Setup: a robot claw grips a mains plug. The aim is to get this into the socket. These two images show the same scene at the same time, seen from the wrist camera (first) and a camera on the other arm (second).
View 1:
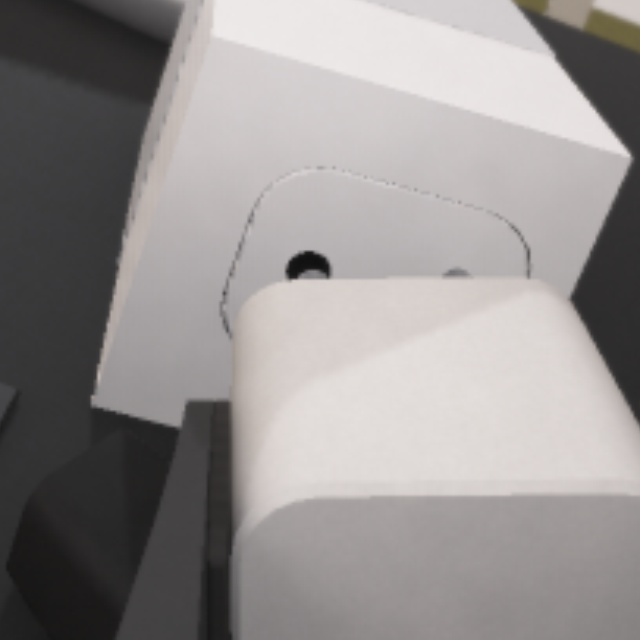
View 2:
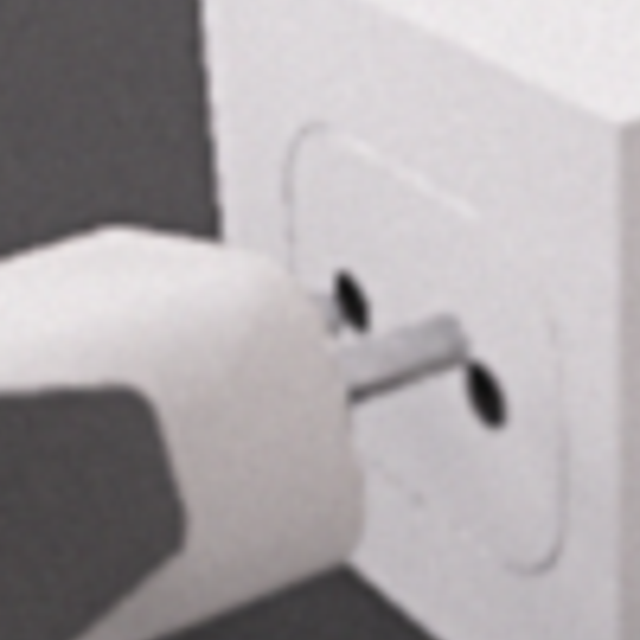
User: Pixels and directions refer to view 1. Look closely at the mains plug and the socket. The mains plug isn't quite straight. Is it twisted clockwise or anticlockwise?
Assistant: anticlockwise
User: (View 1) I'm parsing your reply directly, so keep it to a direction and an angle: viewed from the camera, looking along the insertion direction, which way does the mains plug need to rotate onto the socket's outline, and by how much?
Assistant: clockwise 17°
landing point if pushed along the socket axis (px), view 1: (381, 271)
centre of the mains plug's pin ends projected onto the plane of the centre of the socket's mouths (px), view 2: (413, 316)
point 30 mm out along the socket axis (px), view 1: (414, 472)
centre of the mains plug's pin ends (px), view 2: (392, 324)
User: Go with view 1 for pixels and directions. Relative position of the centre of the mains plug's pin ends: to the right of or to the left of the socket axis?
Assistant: right
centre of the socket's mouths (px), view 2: (416, 347)
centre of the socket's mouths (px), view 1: (375, 289)
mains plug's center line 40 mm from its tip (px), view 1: (451, 548)
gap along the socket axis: 2 mm
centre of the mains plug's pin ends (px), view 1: (383, 281)
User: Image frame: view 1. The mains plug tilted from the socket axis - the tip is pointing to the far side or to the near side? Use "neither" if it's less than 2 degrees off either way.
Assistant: neither
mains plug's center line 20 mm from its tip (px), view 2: (170, 402)
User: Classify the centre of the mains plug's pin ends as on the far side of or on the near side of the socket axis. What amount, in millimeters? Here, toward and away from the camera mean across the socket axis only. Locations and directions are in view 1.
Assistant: near side, 2 mm
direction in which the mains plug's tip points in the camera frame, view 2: [0.77, -0.28, 0.57]
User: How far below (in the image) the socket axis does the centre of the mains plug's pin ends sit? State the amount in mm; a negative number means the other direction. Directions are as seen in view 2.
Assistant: -2
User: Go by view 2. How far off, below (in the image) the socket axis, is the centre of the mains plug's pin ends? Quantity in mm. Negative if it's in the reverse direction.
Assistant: -2
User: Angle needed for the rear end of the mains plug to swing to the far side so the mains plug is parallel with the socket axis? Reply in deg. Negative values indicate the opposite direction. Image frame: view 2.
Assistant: 1
